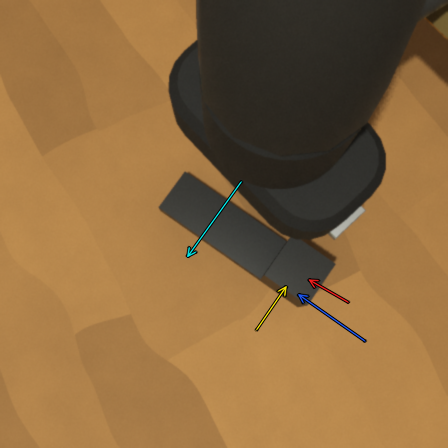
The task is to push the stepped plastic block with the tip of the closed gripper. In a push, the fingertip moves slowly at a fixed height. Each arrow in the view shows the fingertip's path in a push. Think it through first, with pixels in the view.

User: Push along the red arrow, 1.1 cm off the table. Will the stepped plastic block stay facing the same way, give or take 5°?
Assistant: Center of mass: (262, 251)
Path: (348, 302) to (309, 280)
The line of the push goes through the center of mass.
That leaves almost no lever to turn it.
Answer: Yes
